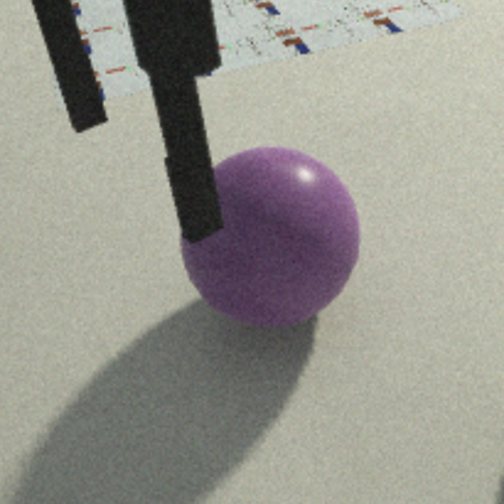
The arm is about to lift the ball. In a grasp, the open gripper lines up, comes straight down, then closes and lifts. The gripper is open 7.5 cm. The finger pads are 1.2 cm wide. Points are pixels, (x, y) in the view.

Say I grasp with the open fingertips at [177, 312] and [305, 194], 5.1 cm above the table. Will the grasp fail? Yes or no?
Yes
